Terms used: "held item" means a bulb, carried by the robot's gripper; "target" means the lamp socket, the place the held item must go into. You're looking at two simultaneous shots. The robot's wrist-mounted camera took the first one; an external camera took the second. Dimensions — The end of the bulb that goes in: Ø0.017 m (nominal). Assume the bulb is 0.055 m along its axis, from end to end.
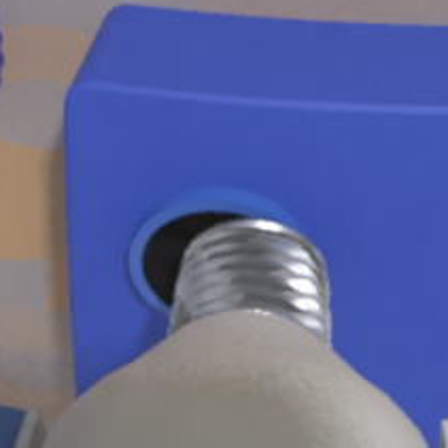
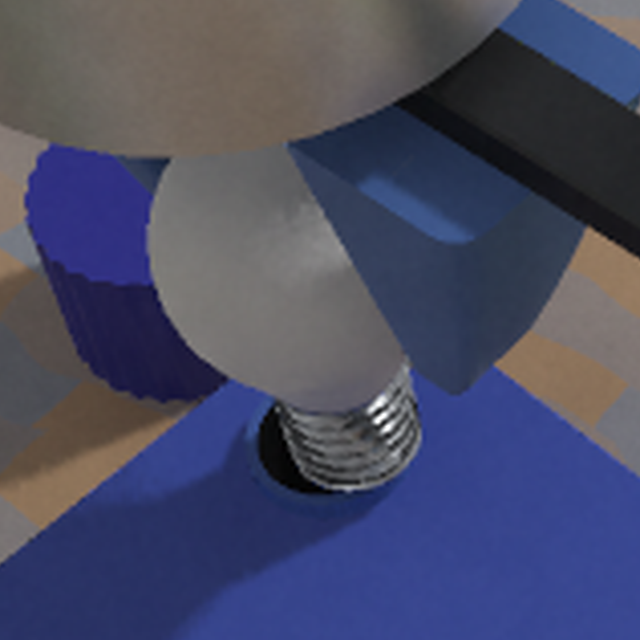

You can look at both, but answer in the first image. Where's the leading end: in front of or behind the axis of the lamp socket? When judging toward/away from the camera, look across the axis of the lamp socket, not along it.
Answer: In front
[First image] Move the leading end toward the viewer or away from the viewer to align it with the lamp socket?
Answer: Away
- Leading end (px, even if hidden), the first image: (254, 270)
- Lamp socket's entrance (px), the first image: (219, 270)
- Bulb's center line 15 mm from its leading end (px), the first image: (248, 355)
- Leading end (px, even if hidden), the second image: (357, 440)
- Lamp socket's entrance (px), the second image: (329, 435)
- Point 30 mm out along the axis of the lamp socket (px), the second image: (283, 281)
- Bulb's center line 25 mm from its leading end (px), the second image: (321, 314)
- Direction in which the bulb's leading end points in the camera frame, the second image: [0.04, 0.53, 0.85]
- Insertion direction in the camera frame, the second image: [0.05, 0.53, 0.85]
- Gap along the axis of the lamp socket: 1.1 mm
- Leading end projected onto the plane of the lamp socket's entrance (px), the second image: (358, 446)
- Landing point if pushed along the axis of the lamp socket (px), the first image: (254, 264)
